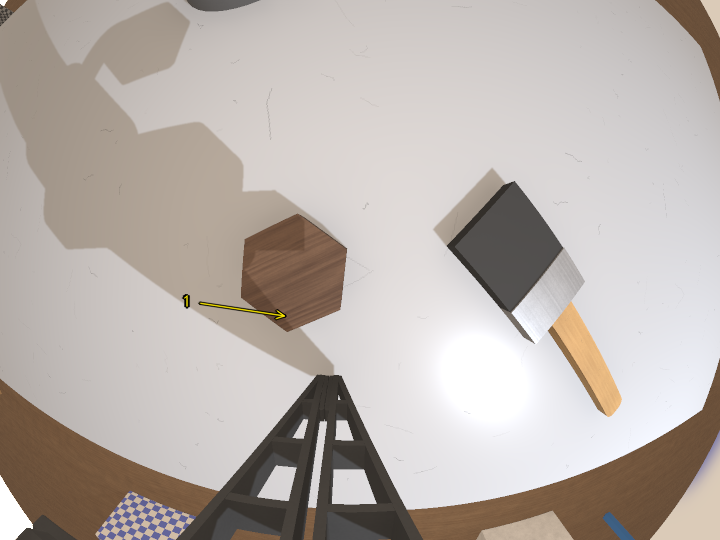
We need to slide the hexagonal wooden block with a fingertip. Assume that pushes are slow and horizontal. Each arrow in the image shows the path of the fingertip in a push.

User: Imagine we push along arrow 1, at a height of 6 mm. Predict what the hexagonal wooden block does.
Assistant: It slides, and turns counterclockwise by about 20° (seen from above).
